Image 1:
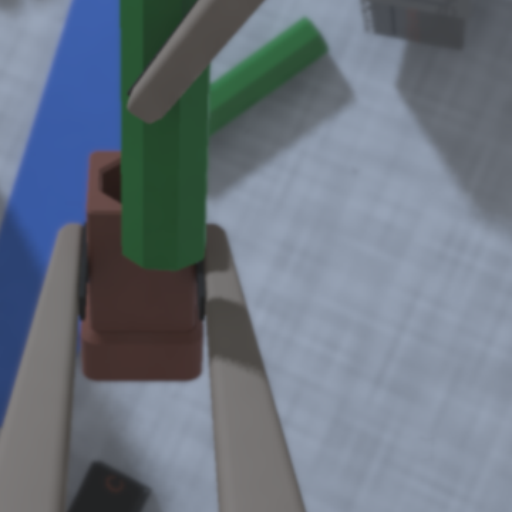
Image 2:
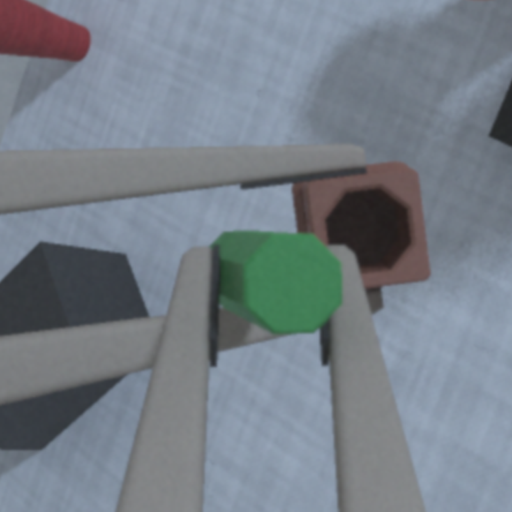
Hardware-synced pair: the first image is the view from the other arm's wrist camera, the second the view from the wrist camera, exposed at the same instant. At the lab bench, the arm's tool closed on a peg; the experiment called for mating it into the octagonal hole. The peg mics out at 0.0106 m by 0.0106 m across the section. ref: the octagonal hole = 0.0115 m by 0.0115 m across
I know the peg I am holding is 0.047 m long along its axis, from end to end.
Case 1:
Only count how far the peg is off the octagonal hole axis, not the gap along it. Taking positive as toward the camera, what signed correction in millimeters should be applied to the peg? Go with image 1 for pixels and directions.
-18.2 mm
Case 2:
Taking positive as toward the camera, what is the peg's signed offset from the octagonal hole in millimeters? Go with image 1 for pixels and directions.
+18.2 mm
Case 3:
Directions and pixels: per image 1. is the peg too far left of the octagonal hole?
no
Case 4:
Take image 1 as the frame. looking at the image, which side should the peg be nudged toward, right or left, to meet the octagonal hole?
left
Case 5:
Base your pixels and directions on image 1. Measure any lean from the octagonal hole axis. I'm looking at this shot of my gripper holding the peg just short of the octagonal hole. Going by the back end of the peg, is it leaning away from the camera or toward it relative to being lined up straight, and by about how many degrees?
Away from the camera, 8°
